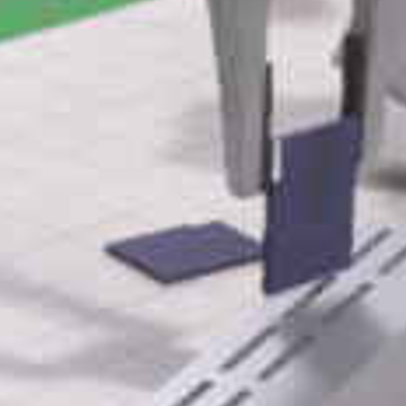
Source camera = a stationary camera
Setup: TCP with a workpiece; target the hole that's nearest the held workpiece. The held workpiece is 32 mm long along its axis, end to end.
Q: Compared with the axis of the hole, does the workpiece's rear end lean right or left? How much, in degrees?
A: 0°
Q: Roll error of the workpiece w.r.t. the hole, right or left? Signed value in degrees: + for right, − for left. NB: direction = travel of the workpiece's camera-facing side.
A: -21
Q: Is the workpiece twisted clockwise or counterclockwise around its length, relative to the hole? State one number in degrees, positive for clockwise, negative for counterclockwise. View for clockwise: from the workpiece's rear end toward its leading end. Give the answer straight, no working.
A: 21
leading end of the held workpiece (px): (306, 281)
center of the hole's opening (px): (310, 296)
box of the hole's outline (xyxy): [279, 274, 340, 318]
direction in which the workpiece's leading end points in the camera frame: [-0.04, 0.84, 0.54]
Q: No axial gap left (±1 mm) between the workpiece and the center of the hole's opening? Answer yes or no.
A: no
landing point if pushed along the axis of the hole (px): (306, 297)
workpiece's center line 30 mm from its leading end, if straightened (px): (313, 138)
